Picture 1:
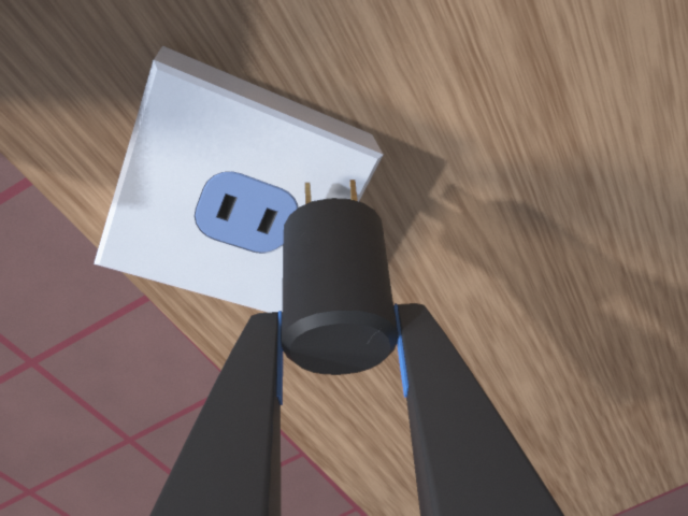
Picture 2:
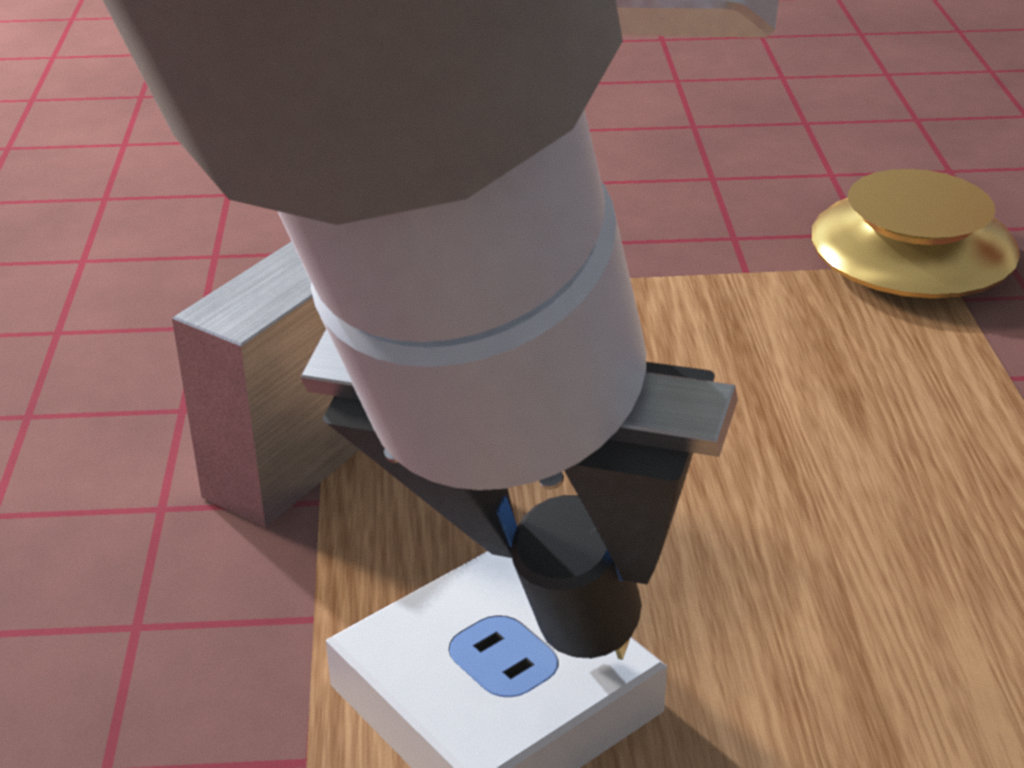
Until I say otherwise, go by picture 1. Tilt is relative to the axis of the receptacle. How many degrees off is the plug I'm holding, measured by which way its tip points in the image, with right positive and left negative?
6°
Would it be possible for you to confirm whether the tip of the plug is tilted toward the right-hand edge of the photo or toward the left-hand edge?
It is tilted toward the right-hand edge.
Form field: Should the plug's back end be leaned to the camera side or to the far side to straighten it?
The back end should be leaned 19° to the camera side.
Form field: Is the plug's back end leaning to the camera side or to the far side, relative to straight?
The back end leans 19° to the far side.
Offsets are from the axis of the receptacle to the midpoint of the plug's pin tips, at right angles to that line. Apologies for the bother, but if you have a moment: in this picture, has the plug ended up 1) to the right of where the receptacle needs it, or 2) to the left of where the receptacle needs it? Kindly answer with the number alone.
1
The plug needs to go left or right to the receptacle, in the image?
Left
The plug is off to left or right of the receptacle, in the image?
Right
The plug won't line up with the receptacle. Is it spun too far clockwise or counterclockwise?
It's spun 29° too far counterclockwise.
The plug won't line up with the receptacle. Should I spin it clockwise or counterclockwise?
Spin it 29° clockwise.
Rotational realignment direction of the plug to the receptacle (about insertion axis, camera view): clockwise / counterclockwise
clockwise
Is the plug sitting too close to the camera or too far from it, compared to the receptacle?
Too close
